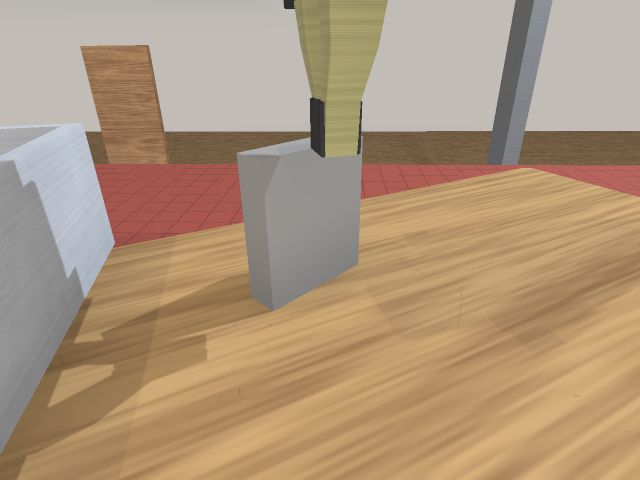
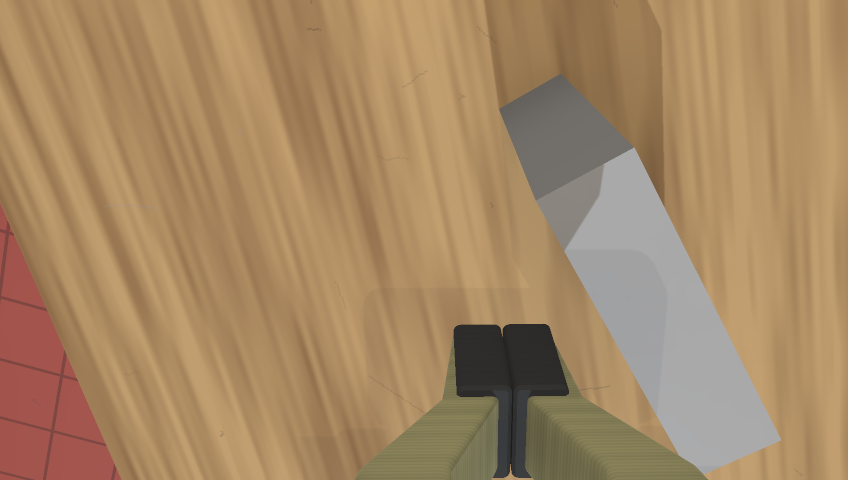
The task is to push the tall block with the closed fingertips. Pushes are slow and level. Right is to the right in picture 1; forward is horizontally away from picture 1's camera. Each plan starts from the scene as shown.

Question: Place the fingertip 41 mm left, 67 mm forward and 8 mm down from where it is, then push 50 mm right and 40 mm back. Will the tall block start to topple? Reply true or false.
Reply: true

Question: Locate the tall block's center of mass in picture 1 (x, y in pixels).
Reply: (306, 217)

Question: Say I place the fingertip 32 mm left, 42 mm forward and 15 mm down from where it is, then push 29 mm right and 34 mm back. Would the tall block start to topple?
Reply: Yes.
